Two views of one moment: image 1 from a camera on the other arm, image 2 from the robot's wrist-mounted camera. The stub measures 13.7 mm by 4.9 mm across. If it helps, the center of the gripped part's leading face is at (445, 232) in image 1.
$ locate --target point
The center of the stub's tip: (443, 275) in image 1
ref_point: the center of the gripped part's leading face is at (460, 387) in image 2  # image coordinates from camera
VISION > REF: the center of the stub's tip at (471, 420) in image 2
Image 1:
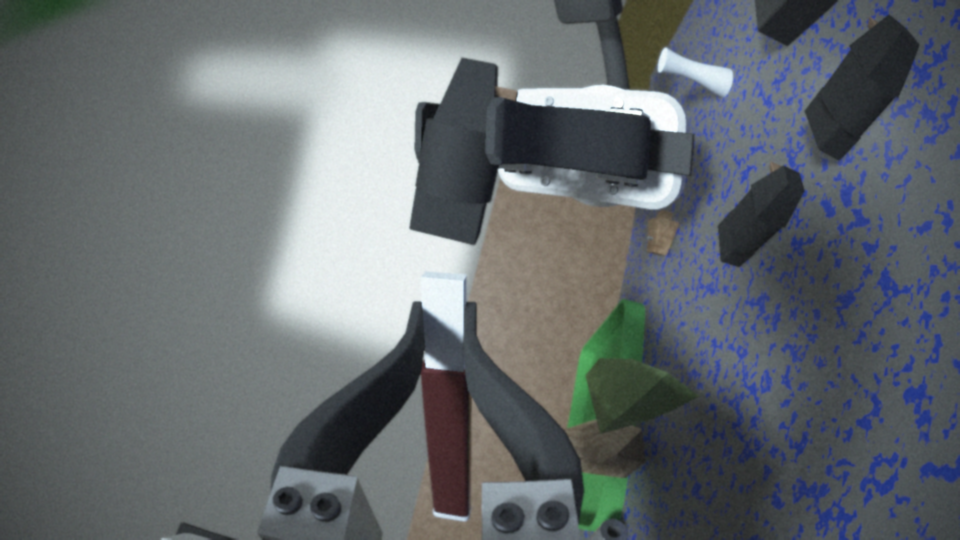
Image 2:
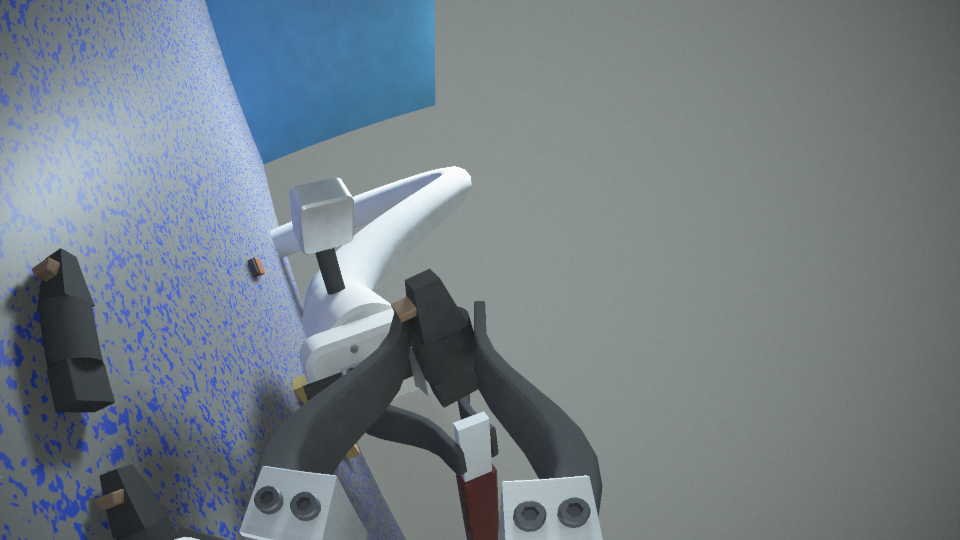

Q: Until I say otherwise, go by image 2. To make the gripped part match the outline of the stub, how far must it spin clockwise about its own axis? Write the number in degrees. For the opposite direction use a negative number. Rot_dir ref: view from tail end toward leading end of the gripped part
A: +2
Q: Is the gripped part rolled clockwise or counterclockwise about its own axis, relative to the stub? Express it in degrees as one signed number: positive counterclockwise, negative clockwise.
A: +2
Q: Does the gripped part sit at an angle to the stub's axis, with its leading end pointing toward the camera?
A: No
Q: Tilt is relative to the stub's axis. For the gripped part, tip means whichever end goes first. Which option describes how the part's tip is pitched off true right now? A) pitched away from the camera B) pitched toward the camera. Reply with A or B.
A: A
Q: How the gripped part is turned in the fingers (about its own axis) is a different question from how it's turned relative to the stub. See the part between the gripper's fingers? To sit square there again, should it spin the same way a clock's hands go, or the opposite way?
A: It should spin the same way as a clock's hands, by 28°.
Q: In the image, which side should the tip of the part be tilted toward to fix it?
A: Left
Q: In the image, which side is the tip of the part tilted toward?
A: Right
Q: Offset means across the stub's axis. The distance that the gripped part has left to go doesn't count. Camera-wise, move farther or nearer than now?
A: Nearer
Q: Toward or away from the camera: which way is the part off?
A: Away from the camera
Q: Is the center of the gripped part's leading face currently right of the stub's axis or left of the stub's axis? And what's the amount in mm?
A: Left, 2.8 mm
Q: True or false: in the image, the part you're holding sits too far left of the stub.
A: True
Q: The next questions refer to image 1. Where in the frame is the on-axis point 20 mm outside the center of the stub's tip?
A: (442, 214)
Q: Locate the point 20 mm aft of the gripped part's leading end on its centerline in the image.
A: (458, 165)
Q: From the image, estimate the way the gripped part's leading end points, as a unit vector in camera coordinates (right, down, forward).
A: [-0.21, 0.89, 0.40]
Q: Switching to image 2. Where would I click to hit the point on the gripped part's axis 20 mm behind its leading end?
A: (446, 349)
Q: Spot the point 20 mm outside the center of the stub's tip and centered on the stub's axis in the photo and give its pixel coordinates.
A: (467, 383)
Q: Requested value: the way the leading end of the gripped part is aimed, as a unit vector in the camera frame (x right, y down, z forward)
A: [0.21, 0.84, 0.50]
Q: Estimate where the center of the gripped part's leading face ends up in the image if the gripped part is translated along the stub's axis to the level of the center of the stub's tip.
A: (463, 416)
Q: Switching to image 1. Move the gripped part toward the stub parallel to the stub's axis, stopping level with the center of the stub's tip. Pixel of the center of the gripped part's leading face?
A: (445, 281)
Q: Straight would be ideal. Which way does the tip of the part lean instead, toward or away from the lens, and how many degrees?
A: Away from the lens, 2°
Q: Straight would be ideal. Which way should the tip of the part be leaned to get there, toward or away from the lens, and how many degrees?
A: Toward the lens, 2°
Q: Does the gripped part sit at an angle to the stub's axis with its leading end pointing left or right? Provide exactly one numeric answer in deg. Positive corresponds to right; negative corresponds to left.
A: -11
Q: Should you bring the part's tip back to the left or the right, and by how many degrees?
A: The right, 11°
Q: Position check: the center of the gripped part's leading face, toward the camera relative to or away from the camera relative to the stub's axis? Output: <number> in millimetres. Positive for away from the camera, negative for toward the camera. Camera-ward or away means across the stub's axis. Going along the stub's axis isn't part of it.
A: -3.9
